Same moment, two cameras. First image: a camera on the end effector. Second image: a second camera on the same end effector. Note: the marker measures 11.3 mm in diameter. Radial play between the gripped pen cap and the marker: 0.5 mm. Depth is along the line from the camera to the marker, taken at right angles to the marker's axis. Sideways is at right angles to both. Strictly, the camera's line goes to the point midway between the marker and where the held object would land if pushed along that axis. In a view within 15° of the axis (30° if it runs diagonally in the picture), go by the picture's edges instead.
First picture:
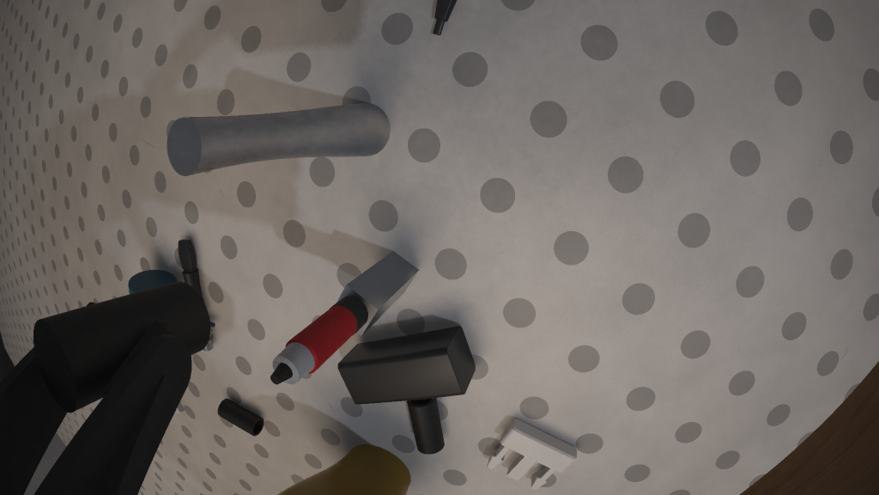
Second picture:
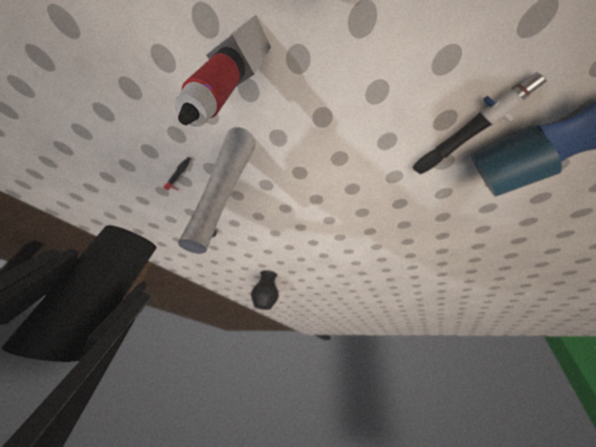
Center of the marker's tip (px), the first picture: (274, 379)
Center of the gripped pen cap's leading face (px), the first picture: (186, 317)
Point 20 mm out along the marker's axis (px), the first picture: (232, 416)
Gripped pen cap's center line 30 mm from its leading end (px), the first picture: (74, 358)
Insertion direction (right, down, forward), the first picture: [0.30, -0.28, 0.91]
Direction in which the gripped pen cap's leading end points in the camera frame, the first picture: [0.21, -0.12, 0.97]
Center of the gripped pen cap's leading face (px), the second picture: (132, 237)
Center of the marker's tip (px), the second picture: (183, 120)
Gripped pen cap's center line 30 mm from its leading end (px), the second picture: (61, 332)
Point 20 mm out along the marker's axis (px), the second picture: (150, 158)
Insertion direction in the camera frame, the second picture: [0.09, -0.79, 0.60]
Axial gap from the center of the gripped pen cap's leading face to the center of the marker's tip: 27.1 mm
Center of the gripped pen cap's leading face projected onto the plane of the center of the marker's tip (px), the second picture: (169, 184)
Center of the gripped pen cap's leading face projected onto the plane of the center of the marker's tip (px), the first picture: (260, 276)
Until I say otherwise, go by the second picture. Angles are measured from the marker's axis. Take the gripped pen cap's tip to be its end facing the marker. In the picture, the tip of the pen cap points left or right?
right
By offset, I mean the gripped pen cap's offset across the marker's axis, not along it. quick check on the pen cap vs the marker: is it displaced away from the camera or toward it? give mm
away from the camera, 32.7 mm
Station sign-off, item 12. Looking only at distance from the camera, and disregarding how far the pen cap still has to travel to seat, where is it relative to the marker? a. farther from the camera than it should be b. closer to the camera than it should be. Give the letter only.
a
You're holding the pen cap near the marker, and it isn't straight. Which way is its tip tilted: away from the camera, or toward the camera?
toward
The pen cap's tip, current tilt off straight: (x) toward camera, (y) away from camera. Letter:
x
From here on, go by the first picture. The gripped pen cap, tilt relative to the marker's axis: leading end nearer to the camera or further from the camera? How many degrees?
Further, 10°
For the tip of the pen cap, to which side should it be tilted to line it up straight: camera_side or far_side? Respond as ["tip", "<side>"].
["tip", "camera_side"]
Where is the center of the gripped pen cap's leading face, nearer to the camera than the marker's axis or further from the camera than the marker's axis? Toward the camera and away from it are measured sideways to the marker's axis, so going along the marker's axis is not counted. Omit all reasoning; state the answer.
Nearer
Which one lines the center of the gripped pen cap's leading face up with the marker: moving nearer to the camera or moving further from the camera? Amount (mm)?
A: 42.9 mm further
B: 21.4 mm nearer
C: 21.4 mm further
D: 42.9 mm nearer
C
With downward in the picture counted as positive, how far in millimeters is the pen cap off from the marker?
-26.0 mm
